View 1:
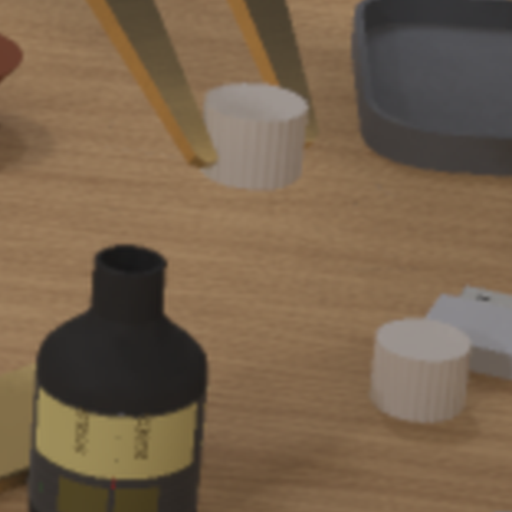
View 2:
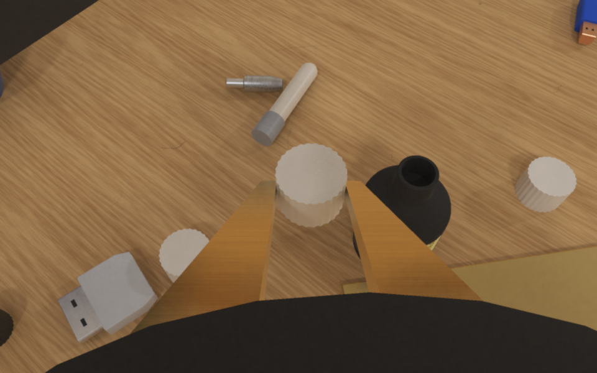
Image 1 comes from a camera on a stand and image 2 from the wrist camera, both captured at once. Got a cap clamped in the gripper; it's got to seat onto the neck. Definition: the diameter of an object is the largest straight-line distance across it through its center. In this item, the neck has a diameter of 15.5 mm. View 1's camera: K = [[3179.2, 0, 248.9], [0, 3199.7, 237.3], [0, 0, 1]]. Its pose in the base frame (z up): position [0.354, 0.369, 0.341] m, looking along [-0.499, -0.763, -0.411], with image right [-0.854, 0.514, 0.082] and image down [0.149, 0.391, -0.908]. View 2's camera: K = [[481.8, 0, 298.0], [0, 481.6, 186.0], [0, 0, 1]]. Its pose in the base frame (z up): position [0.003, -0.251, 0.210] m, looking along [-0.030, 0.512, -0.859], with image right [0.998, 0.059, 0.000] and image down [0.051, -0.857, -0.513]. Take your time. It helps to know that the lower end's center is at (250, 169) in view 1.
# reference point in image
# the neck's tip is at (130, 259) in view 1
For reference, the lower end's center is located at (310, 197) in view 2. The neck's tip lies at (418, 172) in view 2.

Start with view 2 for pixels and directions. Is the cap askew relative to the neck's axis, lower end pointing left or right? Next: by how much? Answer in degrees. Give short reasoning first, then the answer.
Lower end at (310, 197)
10 mm back along its center line: (310, 182)
If it were straight, that would be at (311, 182)
The difference has a component of 0.1 px left
At about 3.08 px/mm, that's 0.1 / 3.08 = 0.0 mm
Its back end leans asin(0.0 / 10) = 0° that way
So: 0°
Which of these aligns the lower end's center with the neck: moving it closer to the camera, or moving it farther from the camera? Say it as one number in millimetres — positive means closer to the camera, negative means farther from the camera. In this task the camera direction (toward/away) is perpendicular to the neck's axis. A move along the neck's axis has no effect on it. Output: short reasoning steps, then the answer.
View 2: lower end at (310, 197), neck at (418, 172)
View 1: lower end at (250, 169), neck at (130, 259)
Let g be the gap along the axis, d the offset away from view 2's camera, and s the offset to the right in view 2
s ≈ -34.9 mm
In view 2 it looks -20.7 mm out along the axis: 0.58 g + 0.81 d + 0.13 s = -20.7
In view 1 it looks 21.5 mm out along the axis: 0.91 g - 0.4 d - 0.14 s = 21.5
Solving: g = 7.2 mm, d = -25.1 mm
So: -25.1
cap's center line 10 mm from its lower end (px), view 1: (254, 127)
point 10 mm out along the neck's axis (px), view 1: (133, 215)
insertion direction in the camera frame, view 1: [-0.08, 0.91, 0.41]
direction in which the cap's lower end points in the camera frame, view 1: [-0.08, 0.91, 0.40]
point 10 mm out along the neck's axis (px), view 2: (424, 156)
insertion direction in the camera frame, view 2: [0.00, 0.51, 0.86]
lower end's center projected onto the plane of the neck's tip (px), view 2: (309, 207)
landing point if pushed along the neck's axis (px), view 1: (247, 200)
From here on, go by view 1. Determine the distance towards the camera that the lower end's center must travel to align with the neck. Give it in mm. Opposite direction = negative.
35.6
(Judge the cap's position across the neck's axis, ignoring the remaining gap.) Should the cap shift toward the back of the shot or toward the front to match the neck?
Toward the front
